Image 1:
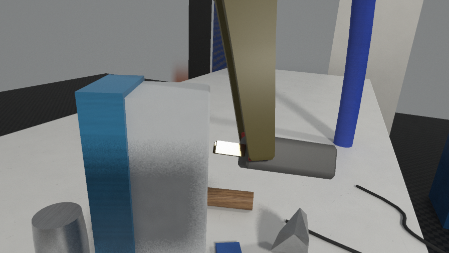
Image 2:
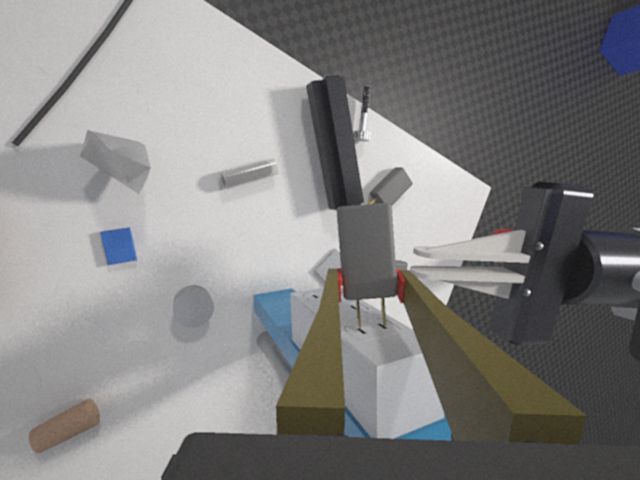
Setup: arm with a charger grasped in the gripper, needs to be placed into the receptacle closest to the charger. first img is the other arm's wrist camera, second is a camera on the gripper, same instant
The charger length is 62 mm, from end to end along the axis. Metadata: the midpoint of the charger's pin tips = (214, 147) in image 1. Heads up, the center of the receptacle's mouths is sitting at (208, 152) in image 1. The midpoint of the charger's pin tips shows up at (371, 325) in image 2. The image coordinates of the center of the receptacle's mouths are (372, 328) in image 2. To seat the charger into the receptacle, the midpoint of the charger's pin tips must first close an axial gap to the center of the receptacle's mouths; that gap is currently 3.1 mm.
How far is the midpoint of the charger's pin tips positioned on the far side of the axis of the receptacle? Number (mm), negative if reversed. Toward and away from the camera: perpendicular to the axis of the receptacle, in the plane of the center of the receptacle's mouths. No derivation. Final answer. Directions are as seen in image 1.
+0.4
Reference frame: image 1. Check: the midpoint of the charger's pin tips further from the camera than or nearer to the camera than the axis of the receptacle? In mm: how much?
Further, 0.4 mm
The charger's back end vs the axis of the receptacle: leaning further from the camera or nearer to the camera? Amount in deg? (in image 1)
Further, 3 deg
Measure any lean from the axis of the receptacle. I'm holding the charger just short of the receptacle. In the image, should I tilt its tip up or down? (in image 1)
Down
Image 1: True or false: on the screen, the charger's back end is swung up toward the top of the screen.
False
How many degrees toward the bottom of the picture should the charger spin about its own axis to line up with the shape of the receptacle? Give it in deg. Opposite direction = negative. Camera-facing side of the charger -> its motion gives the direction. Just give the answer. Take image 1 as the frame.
+26
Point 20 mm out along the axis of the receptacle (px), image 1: (246, 153)
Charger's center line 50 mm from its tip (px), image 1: (304, 159)
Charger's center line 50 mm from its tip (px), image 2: (364, 228)
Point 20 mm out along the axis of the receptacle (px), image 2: (371, 291)
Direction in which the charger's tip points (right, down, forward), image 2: [0.08, 0.99, 0.06]
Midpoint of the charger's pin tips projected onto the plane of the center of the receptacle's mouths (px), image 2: (371, 330)
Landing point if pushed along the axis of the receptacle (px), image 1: (208, 146)
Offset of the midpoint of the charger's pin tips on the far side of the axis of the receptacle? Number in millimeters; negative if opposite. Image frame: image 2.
-2.8
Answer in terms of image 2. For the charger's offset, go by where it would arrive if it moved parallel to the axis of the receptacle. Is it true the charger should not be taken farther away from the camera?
No
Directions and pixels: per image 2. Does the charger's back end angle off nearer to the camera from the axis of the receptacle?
No
